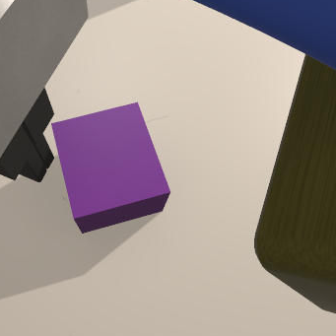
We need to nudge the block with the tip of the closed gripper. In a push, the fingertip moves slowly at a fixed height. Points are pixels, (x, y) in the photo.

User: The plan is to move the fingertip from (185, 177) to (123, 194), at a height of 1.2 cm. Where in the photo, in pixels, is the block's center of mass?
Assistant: (109, 169)

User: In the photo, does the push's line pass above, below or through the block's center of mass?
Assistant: Below it

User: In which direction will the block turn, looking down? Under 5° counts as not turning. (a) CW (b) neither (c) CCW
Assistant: a
